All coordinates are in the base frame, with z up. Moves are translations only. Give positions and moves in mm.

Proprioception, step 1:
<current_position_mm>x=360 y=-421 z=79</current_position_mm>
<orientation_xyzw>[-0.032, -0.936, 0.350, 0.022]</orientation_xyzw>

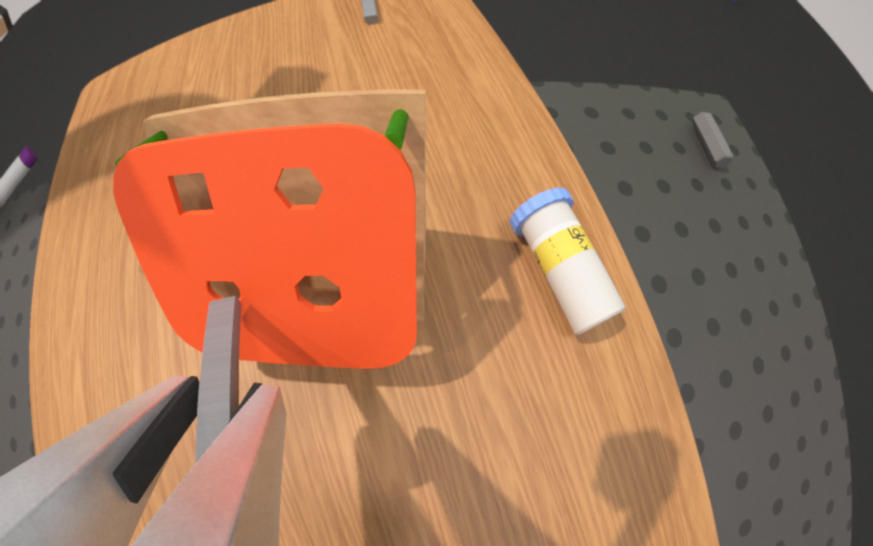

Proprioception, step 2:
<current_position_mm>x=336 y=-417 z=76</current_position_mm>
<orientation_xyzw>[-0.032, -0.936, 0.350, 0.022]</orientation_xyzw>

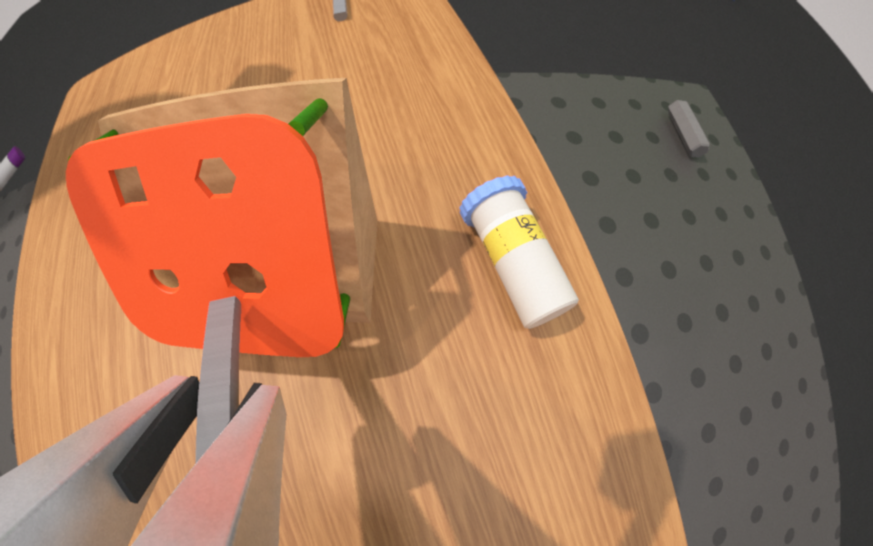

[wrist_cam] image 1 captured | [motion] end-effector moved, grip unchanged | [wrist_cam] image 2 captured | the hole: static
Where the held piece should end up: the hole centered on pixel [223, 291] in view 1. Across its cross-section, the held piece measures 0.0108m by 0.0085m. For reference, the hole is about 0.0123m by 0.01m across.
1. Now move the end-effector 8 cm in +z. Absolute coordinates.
x=336 y=-417 z=156
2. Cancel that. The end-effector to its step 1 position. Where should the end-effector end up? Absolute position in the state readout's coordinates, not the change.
x=360 y=-421 z=79
